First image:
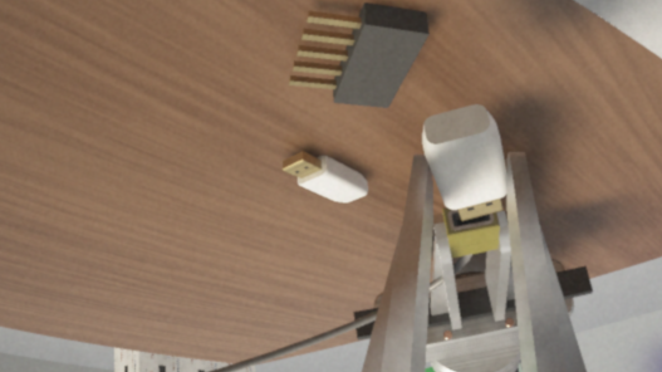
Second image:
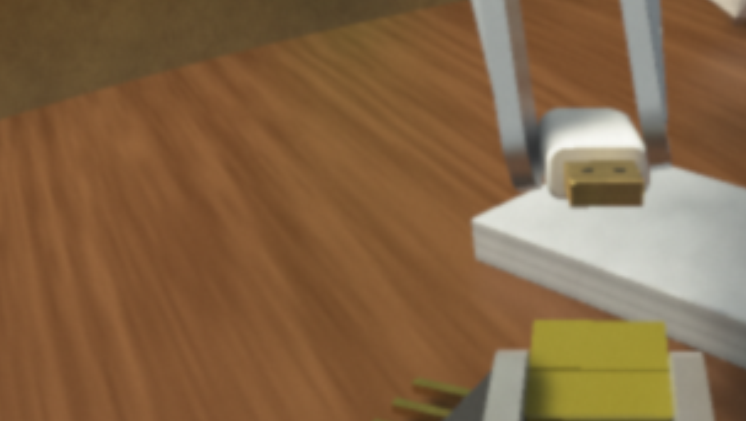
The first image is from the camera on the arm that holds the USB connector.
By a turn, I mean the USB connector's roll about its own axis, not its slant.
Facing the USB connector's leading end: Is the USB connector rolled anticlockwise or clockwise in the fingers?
Clockwise
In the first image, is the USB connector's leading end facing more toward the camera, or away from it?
Away
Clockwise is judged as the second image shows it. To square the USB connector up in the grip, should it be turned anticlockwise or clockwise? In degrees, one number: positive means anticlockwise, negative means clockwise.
11
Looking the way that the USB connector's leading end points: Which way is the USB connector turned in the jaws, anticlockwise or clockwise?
Anticlockwise
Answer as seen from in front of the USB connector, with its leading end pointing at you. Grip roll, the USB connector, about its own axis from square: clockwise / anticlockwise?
Clockwise
